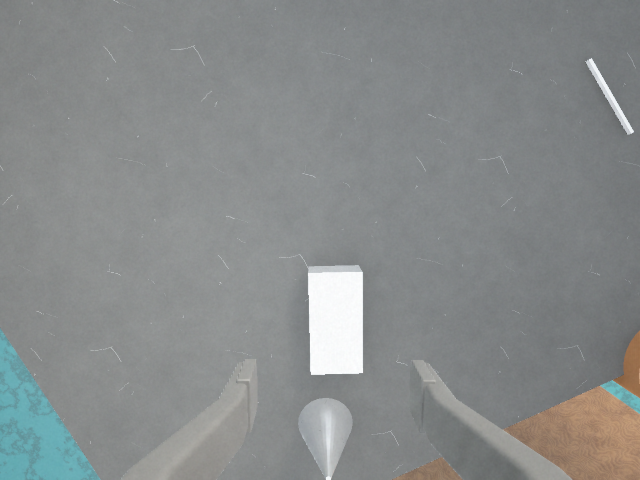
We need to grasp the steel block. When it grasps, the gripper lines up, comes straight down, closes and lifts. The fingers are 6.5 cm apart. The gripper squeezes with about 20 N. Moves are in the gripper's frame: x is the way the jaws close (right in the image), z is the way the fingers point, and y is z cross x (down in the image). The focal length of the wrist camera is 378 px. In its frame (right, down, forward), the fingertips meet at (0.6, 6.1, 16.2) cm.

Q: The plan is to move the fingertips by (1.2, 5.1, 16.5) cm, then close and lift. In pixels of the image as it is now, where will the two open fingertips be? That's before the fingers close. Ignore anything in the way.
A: (298, 338) and (372, 339)

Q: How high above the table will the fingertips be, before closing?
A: 0.7 cm

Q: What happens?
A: It's held firmly, and lifts cleanly.

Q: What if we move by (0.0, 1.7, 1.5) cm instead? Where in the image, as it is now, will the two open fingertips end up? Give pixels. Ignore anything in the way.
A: (262, 399) and (399, 399)

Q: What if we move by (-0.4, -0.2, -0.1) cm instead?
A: (247, 381) and (401, 381)

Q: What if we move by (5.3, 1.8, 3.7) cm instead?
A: (367, 377) and (488, 377)

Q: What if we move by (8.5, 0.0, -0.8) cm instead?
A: (462, 393) and (618, 394)

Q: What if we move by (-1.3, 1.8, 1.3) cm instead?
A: (234, 403) and (373, 403)

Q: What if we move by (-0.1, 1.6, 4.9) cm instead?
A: (269, 364) and (384, 365)

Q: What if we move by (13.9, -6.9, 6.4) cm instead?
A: (515, 213) and (627, 215)
